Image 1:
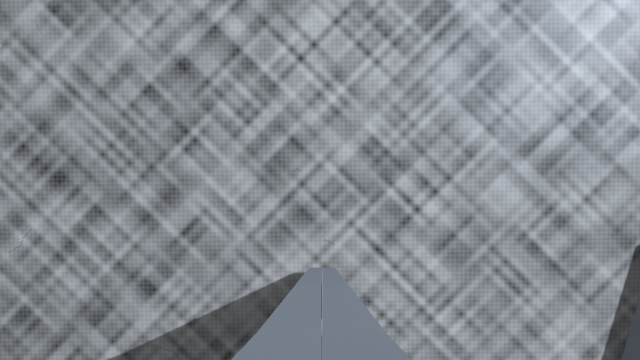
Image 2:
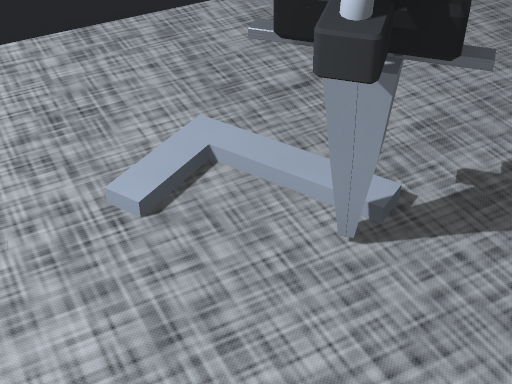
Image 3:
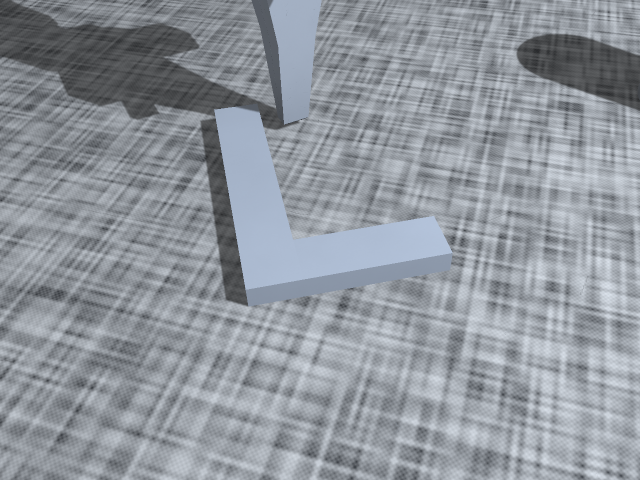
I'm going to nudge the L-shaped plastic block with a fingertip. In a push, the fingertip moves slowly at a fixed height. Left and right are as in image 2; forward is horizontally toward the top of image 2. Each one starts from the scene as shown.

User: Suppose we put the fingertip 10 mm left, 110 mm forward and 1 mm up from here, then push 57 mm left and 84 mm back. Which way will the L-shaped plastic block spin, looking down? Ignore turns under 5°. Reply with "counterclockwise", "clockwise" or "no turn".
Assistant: clockwise

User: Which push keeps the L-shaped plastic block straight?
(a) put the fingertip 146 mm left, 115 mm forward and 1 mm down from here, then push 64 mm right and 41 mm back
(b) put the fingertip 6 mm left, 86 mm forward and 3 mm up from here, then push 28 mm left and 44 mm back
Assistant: (a)
